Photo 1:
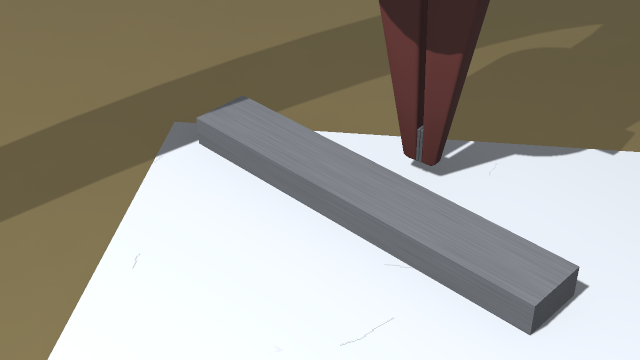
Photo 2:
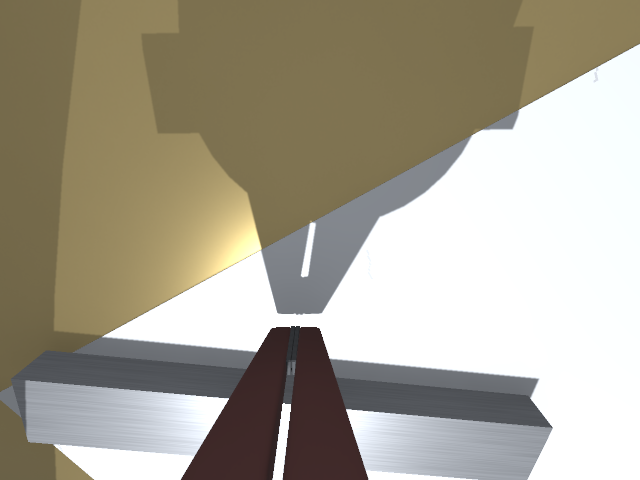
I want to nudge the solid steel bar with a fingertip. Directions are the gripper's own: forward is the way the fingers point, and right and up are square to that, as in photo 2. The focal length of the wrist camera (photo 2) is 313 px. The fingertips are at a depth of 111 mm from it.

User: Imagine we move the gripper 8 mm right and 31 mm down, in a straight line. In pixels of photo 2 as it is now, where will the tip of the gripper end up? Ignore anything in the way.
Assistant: [318, 399]

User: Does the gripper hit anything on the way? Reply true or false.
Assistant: true

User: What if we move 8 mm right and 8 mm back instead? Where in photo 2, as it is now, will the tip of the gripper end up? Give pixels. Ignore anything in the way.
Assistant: [318, 347]
